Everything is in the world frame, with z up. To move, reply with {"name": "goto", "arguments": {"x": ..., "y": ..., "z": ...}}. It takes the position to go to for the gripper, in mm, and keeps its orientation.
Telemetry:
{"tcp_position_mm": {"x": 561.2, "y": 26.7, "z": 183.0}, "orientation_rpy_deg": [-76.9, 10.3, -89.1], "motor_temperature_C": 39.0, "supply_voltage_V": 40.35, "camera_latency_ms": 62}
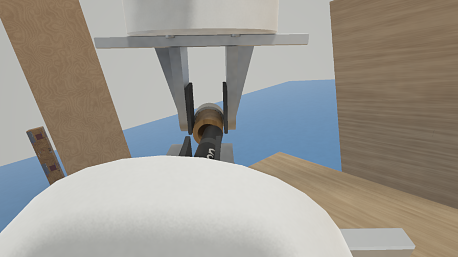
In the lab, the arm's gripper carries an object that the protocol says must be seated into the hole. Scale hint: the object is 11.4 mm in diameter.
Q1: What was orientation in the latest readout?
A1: [-76.9, 10.3, -89.1]
